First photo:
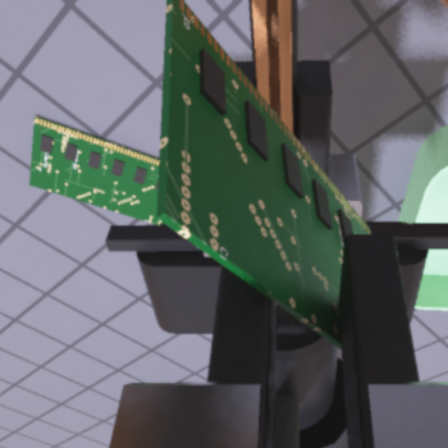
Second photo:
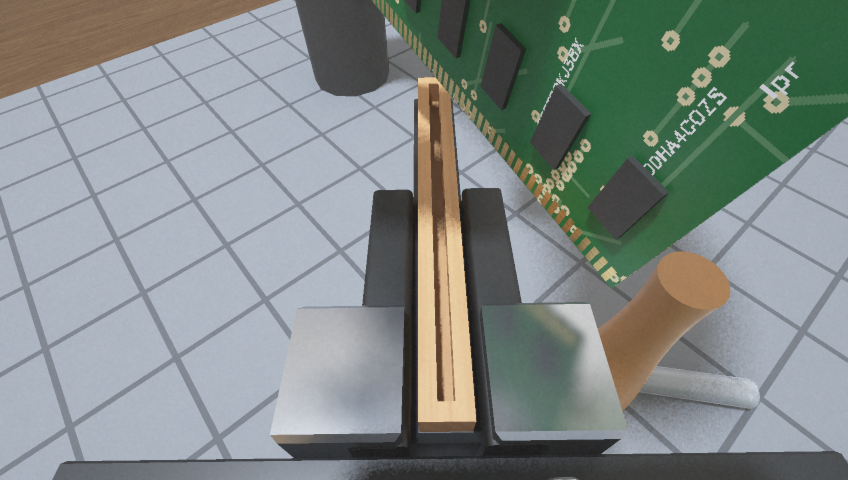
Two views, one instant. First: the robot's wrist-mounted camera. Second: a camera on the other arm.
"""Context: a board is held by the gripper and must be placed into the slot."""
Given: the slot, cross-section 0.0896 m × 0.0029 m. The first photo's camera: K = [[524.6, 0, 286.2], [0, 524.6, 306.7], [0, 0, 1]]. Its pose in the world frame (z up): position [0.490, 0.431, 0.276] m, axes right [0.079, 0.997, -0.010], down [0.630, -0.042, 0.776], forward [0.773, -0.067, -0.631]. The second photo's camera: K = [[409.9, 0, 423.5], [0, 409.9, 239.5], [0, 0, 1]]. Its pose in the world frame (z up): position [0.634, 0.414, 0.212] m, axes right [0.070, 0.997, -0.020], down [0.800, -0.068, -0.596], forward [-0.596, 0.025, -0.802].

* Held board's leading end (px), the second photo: (463, 106)
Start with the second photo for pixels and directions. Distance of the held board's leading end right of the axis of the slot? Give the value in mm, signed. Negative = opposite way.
5
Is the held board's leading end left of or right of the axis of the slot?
Right
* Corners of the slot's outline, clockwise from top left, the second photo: (428, 85), (438, 85), (455, 395), (437, 395)
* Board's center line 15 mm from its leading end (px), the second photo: (477, 40)
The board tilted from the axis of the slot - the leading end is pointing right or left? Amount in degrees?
6 degrees left
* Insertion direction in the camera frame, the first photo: [0.01, -0.77, 0.63]
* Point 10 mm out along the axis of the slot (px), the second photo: (438, 163)
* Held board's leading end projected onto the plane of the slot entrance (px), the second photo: (458, 174)
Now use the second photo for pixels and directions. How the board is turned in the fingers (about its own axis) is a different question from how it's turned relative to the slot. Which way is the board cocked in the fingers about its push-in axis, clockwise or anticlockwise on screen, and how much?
anticlockwise, 31°
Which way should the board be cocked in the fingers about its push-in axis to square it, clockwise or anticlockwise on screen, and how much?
clockwise, 31°
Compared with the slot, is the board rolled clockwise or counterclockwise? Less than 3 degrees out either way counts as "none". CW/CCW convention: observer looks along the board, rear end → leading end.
Counterclockwise
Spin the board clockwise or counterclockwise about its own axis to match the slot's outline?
Clockwise
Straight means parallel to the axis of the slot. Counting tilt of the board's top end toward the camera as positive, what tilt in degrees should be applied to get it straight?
-9°
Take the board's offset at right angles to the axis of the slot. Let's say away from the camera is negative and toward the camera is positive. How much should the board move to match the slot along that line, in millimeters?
+7 mm
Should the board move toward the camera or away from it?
toward
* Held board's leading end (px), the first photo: (294, 139)
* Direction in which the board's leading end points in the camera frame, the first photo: [-0.09, -0.86, 0.49]
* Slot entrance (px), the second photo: (438, 196)
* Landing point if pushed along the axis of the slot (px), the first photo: (294, 100)
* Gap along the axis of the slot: 19 mm
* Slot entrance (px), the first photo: (276, 124)
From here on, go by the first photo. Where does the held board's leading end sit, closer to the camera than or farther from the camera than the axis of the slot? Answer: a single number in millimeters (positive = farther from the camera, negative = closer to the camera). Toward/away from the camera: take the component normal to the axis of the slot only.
-7
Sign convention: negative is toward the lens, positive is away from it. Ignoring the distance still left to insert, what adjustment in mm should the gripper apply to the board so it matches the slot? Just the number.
7
